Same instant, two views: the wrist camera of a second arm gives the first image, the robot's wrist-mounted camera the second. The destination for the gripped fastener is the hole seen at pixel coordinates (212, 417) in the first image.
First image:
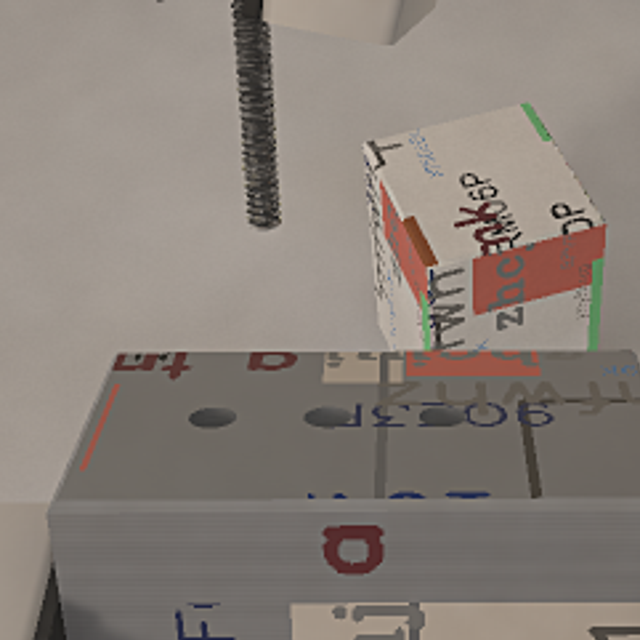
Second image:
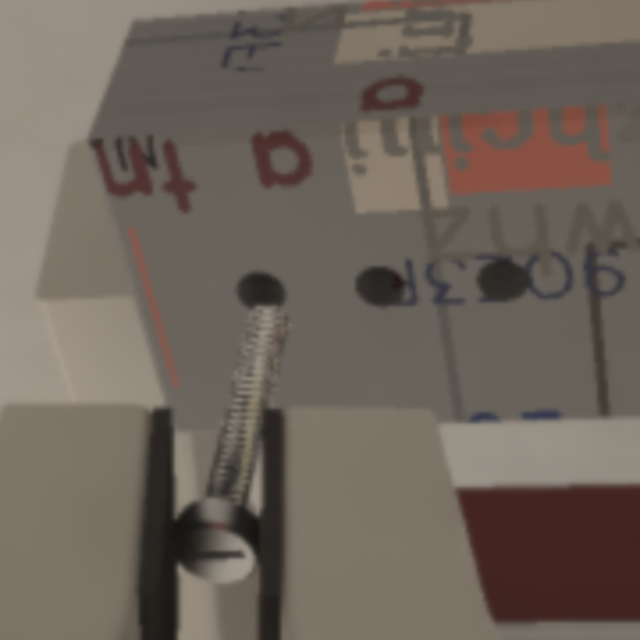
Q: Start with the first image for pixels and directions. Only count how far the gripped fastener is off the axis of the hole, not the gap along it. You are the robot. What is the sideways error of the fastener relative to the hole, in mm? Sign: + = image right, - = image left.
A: +5.3 mm
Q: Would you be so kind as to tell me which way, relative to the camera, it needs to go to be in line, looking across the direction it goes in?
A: Toward the camera
